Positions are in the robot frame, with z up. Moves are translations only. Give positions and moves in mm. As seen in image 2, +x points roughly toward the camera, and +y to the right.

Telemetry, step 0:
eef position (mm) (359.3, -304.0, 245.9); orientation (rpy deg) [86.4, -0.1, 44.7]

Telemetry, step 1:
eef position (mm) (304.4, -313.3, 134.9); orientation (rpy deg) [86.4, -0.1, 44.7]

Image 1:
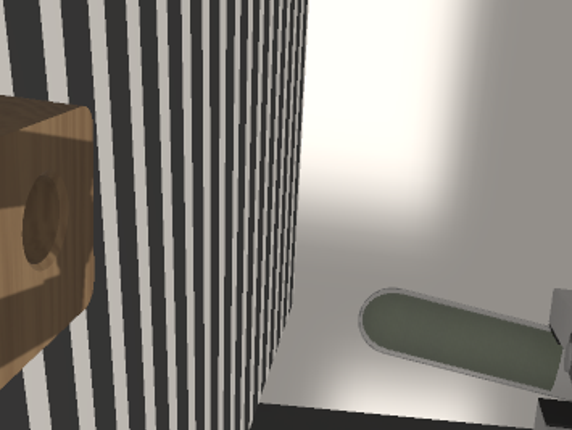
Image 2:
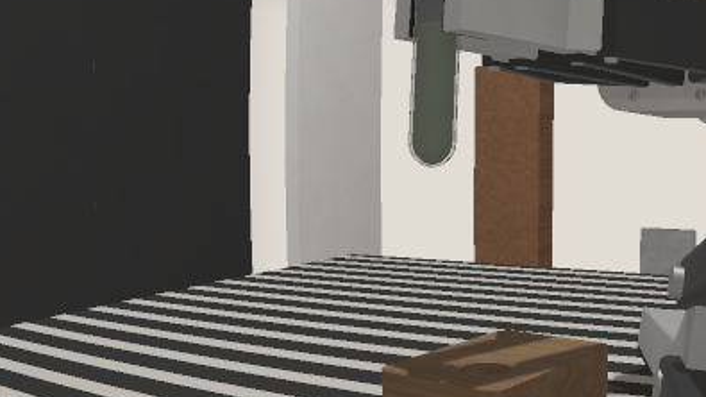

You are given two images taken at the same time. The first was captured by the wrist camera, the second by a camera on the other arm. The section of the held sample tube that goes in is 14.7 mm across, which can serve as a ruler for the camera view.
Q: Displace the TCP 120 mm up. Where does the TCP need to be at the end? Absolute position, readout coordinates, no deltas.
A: (304.4, -313.3, 254.9)
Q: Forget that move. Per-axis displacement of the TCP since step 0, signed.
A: (-54.9, -9.3, -111.0)
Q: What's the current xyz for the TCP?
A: (304.4, -313.3, 134.9)
